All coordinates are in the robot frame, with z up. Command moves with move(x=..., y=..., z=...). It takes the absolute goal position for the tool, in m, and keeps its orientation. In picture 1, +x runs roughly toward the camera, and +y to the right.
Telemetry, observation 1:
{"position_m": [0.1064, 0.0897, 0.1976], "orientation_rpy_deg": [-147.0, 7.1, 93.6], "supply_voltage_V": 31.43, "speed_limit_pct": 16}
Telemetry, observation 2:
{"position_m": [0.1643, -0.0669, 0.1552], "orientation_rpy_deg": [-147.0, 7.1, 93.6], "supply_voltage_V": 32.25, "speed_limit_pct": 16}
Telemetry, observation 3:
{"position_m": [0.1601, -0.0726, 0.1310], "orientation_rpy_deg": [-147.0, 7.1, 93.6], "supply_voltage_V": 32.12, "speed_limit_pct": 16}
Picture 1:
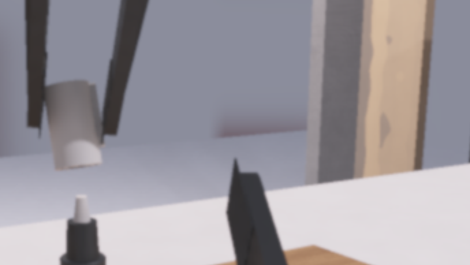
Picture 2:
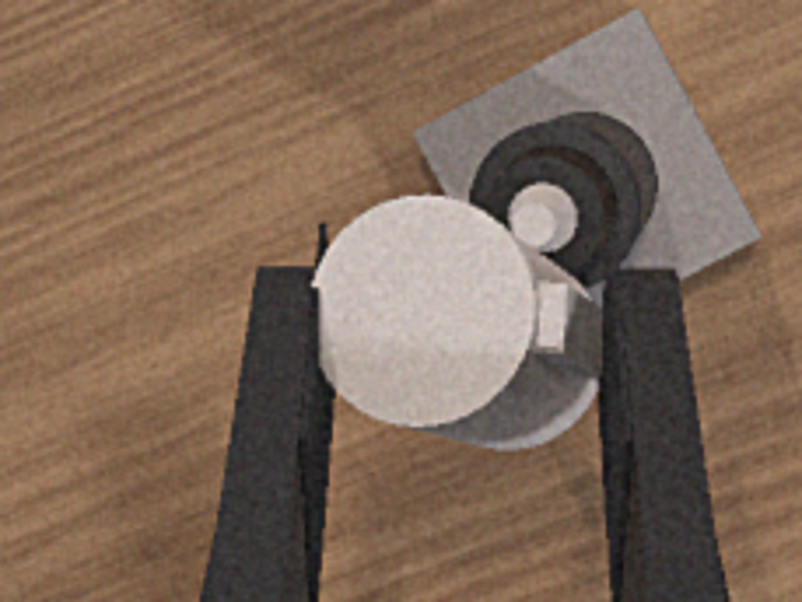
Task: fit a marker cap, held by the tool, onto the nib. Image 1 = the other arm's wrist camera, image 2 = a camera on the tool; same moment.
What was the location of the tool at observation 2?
[0.1643, -0.0669, 0.1552]
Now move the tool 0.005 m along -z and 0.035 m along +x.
move(x=0.1951, y=-0.0726, z=0.1260)
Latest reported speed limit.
16%
